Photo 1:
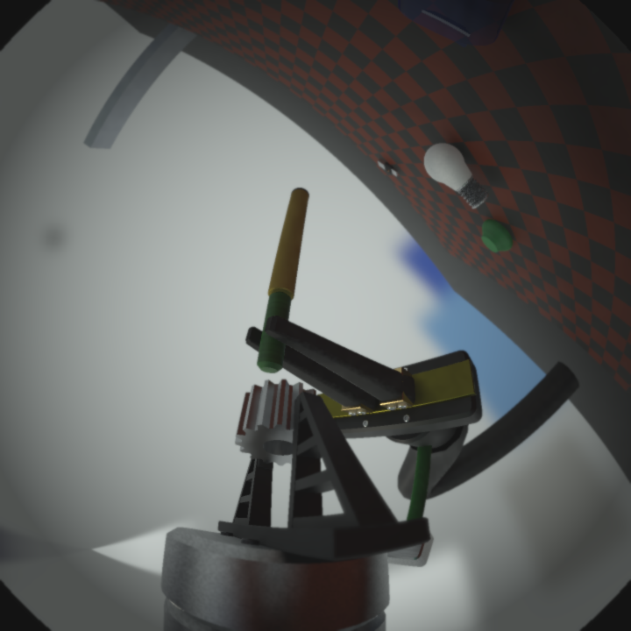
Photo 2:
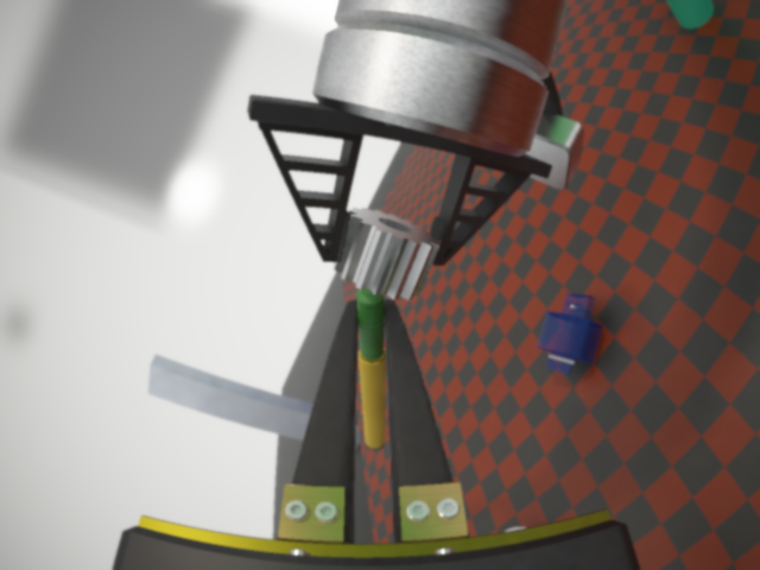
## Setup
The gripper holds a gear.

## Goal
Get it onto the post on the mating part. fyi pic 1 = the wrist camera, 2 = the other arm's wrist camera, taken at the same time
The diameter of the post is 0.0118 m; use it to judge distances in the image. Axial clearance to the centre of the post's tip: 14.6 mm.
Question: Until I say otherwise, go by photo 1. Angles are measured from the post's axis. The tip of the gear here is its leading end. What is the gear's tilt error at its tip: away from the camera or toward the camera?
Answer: The tip is off by 26° away from the camera.
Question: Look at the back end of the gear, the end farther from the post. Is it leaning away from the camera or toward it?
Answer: Toward it
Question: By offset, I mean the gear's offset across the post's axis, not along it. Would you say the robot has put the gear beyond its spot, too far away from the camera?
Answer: Yes
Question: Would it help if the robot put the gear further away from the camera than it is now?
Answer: No
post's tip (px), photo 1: [268, 370]
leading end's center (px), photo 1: [283, 406]
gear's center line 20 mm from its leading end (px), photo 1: [280, 445]
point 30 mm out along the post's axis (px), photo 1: [260, 437]
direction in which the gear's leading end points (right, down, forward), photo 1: [-0.01, -0.54, 0.84]
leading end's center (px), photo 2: [376, 276]
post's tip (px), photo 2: [370, 291]
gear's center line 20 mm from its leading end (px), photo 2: [394, 228]
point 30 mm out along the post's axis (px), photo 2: [368, 230]
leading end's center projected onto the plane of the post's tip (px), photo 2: [376, 304]
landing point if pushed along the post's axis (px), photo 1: [287, 375]
